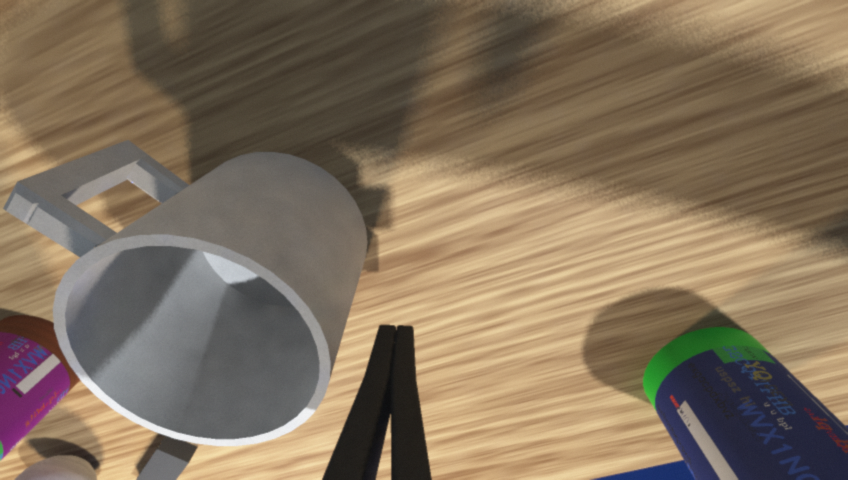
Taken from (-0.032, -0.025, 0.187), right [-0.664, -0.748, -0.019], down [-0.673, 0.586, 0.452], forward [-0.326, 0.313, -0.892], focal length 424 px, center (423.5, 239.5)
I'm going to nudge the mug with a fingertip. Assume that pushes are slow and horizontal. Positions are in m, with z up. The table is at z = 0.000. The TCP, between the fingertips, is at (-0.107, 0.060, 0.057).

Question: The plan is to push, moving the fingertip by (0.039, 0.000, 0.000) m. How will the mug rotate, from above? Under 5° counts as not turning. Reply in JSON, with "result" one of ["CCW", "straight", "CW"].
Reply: {"result": "CCW"}
